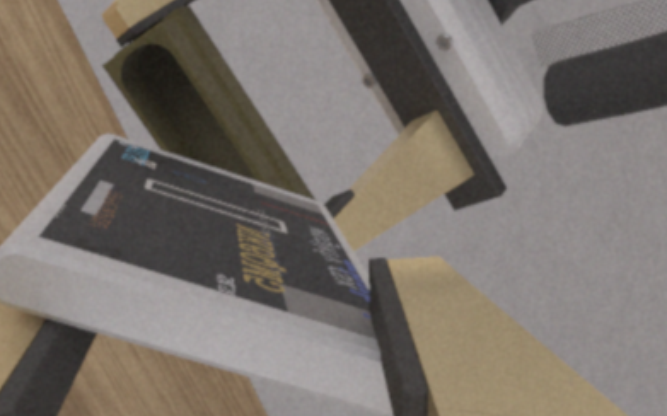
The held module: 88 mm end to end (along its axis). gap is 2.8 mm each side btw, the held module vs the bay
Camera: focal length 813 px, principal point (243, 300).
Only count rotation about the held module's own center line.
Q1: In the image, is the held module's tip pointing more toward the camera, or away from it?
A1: away
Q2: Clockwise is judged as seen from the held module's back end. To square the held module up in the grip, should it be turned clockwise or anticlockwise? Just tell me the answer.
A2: anticlockwise
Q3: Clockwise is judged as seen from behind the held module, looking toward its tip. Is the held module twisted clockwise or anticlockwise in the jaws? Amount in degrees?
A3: 23 degrees clockwise
